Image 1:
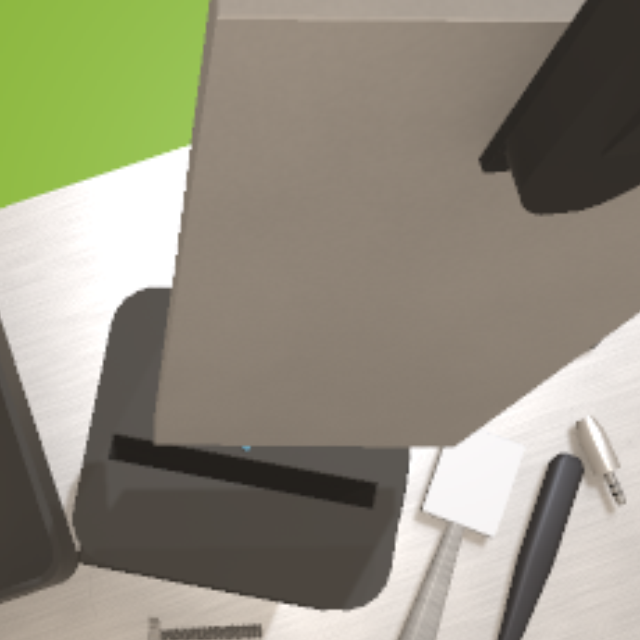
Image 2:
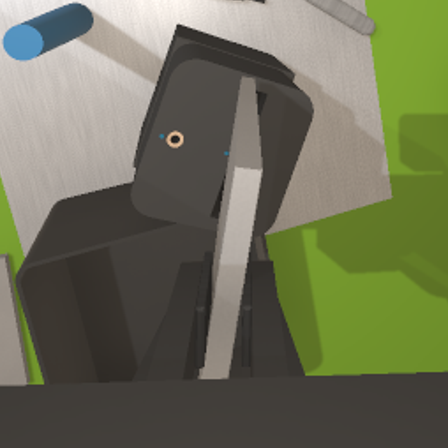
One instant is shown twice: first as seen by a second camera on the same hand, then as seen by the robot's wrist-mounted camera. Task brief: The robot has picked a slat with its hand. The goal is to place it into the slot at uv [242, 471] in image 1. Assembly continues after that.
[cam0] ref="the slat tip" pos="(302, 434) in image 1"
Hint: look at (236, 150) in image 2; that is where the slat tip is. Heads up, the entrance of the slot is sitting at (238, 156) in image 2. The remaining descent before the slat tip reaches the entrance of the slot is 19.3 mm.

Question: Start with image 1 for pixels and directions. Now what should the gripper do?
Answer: Tilt the slat's back end 9 degrees down in the image, pivoting on its leading end. Roll it 10 degrees clockwise, as seen from its back end. Shift the slat 10 mm left and 5 mm down in the image. Then slide it straight in.
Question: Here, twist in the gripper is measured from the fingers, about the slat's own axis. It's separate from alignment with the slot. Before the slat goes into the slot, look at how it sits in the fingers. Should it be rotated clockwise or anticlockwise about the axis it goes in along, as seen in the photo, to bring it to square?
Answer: It should be rotated anticlockwise.
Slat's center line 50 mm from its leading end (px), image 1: (388, 314)
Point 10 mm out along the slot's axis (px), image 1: (248, 464)
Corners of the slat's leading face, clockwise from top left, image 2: (241, 76), (254, 78), (231, 222), (218, 220)
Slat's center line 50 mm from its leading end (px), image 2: (232, 205)
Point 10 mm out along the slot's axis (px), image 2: (241, 164)
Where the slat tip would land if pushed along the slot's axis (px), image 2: (231, 134)
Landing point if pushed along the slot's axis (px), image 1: (283, 449)
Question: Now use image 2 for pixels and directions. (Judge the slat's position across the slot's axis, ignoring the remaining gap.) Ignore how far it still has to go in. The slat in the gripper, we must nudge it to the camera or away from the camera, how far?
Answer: Away from the camera, 11 mm.
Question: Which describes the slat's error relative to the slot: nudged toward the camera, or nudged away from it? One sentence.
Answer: It's nudged toward the camera.
